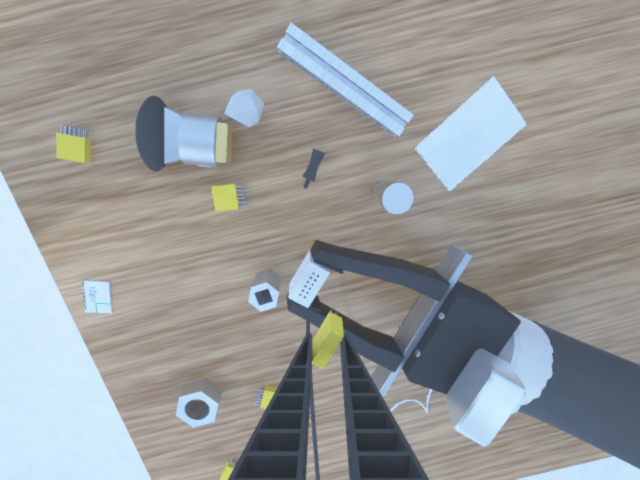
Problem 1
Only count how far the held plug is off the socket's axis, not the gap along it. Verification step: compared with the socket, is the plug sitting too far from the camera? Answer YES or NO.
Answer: YES
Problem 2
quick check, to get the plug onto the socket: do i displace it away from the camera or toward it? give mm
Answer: toward the camera, 13 mm
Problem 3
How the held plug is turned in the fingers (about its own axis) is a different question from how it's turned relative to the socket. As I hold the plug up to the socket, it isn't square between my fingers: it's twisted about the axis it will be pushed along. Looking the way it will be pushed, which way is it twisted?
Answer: Clockwise
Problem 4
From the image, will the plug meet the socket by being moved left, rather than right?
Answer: Yes
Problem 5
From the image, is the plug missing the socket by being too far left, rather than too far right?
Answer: No
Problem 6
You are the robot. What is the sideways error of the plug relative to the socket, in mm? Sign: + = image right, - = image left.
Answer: +9 mm
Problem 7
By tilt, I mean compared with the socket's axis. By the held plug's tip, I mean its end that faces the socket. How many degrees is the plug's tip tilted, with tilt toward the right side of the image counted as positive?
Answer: 4°
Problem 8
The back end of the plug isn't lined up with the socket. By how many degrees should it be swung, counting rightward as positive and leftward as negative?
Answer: +4°
